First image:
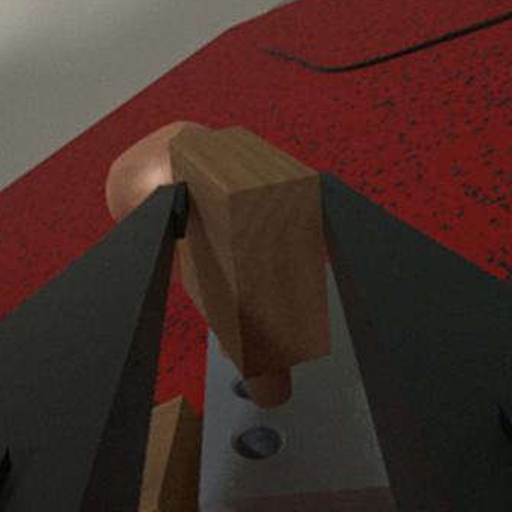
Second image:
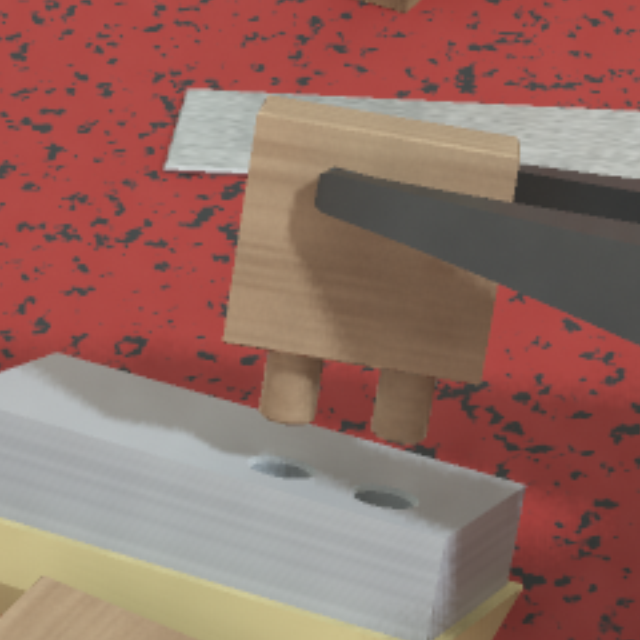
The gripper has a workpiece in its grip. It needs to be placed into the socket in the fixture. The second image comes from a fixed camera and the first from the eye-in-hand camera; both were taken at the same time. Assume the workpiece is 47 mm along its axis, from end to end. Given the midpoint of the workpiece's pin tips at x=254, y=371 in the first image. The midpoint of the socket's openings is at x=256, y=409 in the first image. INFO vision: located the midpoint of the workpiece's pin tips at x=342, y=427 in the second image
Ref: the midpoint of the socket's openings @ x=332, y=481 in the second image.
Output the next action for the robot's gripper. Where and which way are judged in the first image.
Turn the workpiece 20° clockwise, as seen from its tail end. Then push it straight in.

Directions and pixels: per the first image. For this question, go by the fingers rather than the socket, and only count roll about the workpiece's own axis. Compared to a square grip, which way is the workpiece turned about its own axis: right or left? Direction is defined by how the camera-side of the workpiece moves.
Right
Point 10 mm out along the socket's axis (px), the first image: x=252, y=366
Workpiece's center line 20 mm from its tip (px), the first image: x=246, y=281
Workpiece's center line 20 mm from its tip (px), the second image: x=362, y=300
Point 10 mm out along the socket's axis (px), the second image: x=343, y=419
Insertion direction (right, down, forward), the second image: [-0.18, 0.96, 0.23]
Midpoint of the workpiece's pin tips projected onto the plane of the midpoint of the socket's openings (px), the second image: x=332, y=481
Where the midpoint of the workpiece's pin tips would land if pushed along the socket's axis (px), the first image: x=257, y=409
